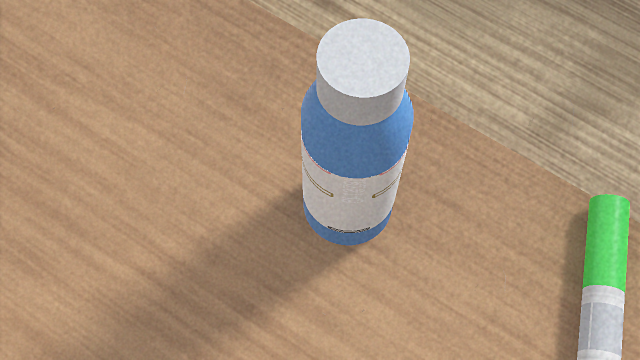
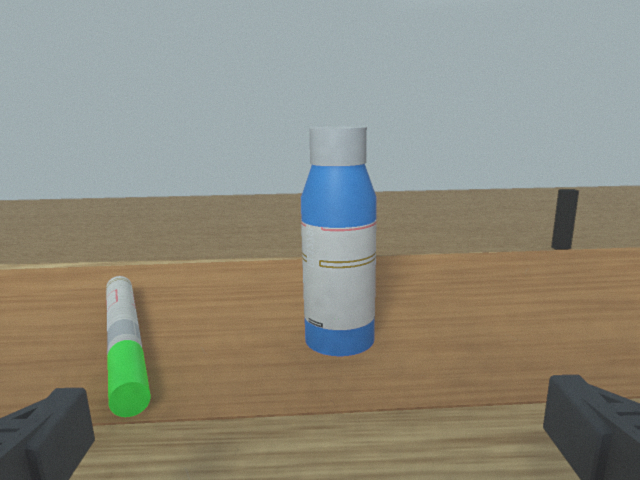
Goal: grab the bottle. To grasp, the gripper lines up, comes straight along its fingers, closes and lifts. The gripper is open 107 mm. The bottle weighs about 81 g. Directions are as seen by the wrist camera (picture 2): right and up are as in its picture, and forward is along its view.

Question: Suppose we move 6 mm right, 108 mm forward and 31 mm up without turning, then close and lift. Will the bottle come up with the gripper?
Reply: No
